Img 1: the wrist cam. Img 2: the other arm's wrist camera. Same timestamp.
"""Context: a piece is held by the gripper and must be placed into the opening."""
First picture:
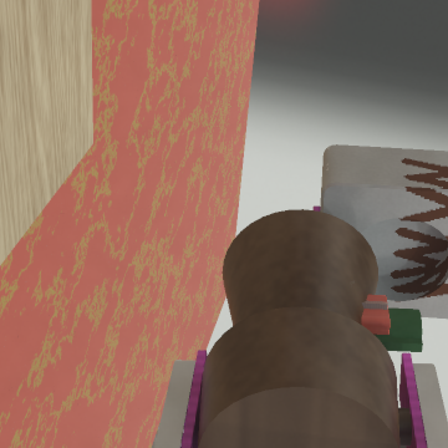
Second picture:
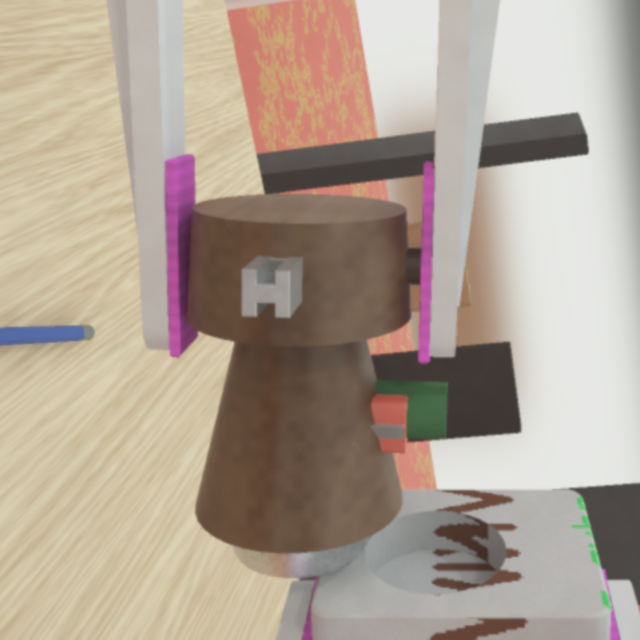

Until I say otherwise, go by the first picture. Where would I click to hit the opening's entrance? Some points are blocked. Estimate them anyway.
(400, 260)
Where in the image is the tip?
(300, 254)
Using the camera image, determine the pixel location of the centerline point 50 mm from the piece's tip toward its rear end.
(298, 435)
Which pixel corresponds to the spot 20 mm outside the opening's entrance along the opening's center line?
(407, 325)
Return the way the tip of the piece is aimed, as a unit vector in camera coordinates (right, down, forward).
[0.03, -0.39, 0.92]
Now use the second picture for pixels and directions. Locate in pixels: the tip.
(300, 542)
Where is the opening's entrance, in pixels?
(435, 549)
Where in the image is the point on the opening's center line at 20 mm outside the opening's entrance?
(434, 437)
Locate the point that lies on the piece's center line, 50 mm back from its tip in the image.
(301, 243)
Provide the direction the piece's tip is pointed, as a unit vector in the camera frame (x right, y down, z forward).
[-0.03, 0.98, 0.17]
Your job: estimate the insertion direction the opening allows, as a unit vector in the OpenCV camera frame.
[0.00, 0.97, 0.23]
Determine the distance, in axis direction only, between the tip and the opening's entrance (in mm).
0.9 mm
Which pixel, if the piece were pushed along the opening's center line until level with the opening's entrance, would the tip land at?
(301, 546)
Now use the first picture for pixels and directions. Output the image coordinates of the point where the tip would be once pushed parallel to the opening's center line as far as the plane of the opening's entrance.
(300, 252)
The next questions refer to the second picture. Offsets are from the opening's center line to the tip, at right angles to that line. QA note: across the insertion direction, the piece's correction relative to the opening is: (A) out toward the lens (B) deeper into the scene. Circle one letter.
A
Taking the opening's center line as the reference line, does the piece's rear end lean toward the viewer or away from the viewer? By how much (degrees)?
away, 3 deg
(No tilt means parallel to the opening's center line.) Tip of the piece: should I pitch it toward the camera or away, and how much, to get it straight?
Away, 3°
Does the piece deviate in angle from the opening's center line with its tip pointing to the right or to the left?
left
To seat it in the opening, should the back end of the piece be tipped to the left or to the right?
left
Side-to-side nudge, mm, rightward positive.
22.0 mm
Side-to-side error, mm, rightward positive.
-22.0 mm
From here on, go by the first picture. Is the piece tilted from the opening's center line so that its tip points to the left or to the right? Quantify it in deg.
left, 2 deg
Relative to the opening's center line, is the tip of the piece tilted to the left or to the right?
left
